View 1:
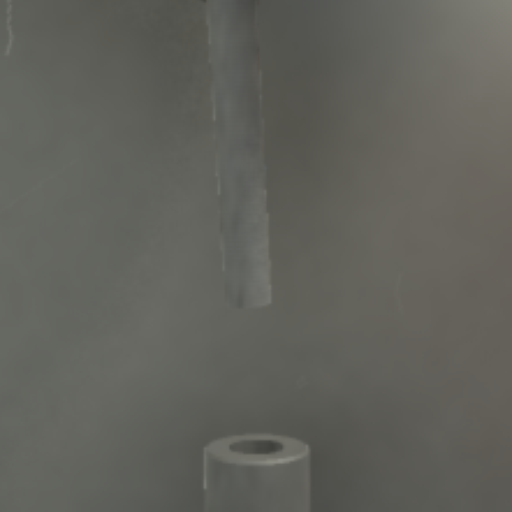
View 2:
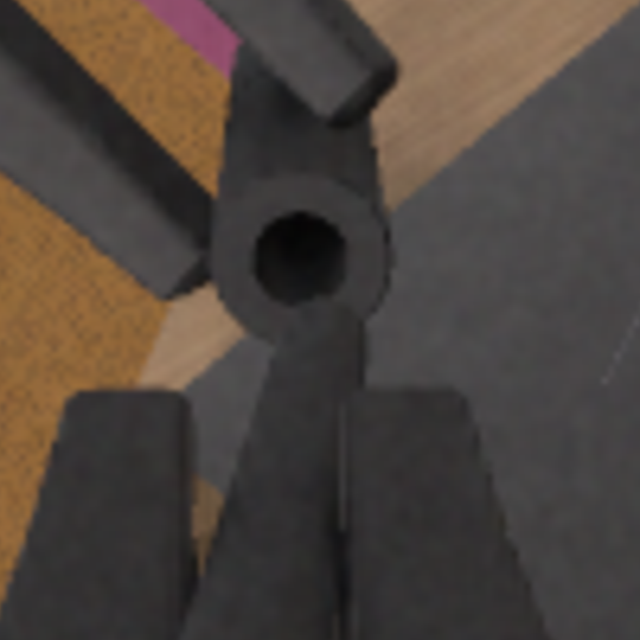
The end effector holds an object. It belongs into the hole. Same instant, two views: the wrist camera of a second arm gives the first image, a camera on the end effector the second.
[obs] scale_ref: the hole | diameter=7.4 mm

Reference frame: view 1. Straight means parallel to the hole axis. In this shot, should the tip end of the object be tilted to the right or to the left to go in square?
It should be tilted to the left.

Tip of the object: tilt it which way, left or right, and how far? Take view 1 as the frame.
2.7° to the left

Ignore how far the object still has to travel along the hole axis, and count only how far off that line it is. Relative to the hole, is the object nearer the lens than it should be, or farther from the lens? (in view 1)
Farther

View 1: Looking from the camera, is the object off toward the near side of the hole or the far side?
Far side

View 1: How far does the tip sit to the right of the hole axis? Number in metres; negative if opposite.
-0.0010

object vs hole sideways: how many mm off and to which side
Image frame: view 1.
1.0 mm, left

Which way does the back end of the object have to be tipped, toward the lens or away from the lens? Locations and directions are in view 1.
Away from the lens

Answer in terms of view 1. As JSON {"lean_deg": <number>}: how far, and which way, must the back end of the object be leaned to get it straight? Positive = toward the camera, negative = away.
{"lean_deg": -7.5}
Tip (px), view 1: (248, 303)
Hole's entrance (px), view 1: (256, 446)
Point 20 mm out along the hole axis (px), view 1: (255, 294)
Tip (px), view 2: (323, 344)
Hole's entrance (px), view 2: (300, 259)
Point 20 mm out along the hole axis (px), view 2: (302, 351)
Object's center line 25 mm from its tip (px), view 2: (300, 443)
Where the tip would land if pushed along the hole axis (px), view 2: (319, 258)
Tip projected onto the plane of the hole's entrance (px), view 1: (249, 444)
